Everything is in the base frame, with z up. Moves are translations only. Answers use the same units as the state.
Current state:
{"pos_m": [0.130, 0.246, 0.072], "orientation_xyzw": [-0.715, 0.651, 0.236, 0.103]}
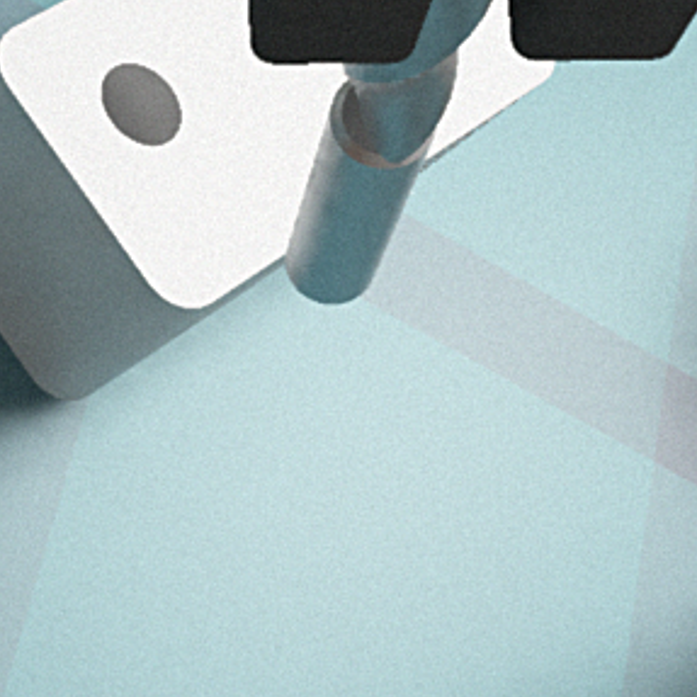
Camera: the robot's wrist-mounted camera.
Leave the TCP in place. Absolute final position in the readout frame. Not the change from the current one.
[0.130, 0.246, 0.072]
